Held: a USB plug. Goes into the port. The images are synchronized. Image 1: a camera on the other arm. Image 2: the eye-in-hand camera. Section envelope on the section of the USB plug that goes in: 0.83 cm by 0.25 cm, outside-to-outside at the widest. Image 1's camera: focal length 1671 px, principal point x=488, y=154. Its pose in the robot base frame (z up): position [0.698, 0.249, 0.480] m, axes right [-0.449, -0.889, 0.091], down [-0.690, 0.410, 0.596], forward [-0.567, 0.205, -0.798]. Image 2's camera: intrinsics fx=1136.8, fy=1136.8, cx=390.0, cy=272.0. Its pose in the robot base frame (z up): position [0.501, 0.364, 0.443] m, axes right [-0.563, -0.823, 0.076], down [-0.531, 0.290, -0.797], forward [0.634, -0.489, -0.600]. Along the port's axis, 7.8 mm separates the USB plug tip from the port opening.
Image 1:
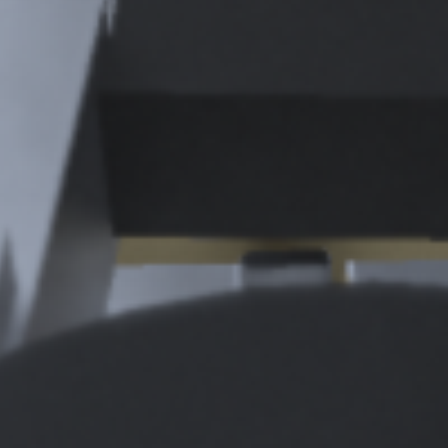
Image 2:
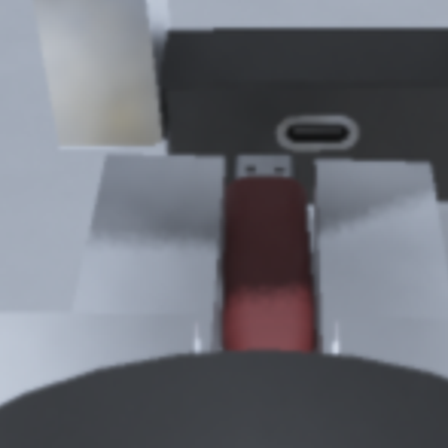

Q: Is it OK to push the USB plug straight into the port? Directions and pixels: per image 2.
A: Not yet. Swing the USB plug's back end 3° nearer to the camera, pivoting on its tip. Twist it 3° anticlockwise, as seen from its back end. Shift the USB plug 7 mm to the right and 1 mm further from the camera. Then guide it straight in.
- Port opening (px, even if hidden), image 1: x=365, y=187
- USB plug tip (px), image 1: x=284, y=257
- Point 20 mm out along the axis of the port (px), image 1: x=363, y=347
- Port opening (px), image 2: x=317, y=133
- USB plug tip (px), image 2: x=264, y=161
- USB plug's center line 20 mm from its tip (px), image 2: x=267, y=262
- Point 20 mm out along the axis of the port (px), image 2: x=322, y=219
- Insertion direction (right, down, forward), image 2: [-0.08, -0.64, 0.77]
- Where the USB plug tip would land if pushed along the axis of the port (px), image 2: x=265, y=129
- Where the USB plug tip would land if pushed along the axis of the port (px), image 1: x=282, y=191
